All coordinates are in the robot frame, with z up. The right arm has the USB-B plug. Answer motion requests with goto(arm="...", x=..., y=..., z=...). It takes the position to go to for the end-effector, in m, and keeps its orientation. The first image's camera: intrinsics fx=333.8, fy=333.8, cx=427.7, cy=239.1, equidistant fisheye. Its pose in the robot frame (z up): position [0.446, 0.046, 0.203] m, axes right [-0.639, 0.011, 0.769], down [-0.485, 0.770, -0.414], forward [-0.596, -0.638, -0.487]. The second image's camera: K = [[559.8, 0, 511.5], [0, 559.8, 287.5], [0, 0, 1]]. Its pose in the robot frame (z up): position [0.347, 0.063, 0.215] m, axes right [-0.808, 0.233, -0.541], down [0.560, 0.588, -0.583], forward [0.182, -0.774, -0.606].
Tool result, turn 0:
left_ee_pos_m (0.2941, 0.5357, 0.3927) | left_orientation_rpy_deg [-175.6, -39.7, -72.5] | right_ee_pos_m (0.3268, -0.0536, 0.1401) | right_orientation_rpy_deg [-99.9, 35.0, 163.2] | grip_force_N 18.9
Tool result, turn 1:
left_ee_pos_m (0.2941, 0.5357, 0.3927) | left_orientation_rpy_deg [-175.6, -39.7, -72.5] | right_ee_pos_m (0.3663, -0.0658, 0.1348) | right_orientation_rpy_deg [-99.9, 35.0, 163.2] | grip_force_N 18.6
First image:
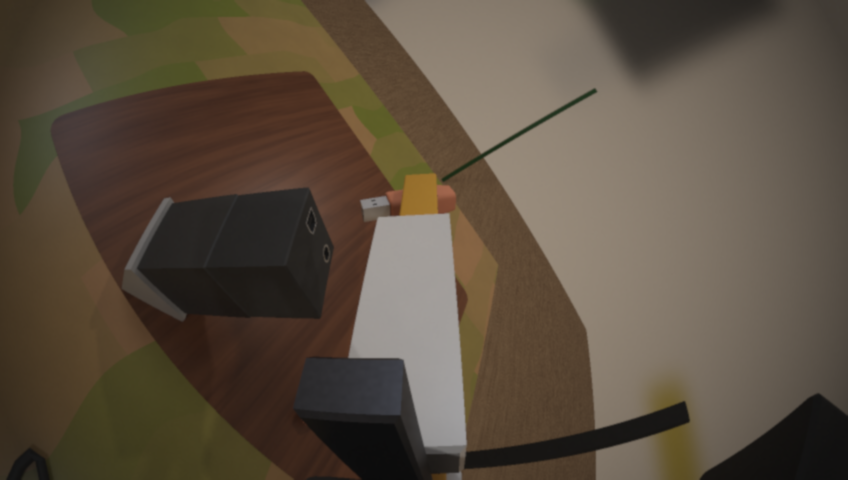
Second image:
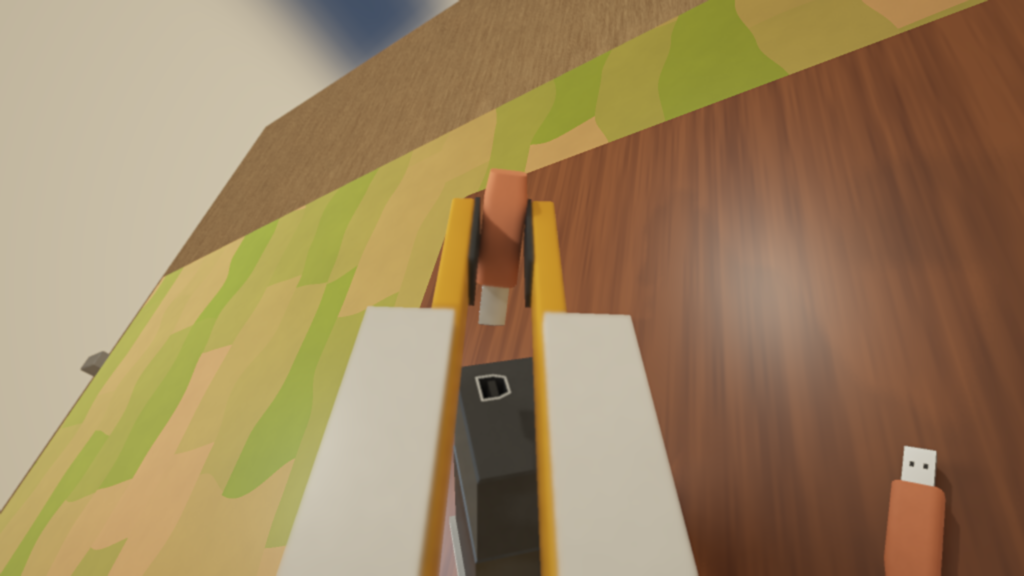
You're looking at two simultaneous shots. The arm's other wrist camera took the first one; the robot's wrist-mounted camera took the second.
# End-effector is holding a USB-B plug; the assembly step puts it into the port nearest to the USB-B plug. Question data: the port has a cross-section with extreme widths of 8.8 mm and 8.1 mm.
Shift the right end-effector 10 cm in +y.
goto(arm="right", x=0.3663, y=0.0342, z=0.1348)
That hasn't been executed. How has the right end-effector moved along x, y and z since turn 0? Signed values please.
(0.0395, -0.0122, -0.0053)
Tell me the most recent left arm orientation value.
[-175.6, -39.7, -72.5]
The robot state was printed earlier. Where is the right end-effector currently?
(0.3663, -0.0658, 0.1348)
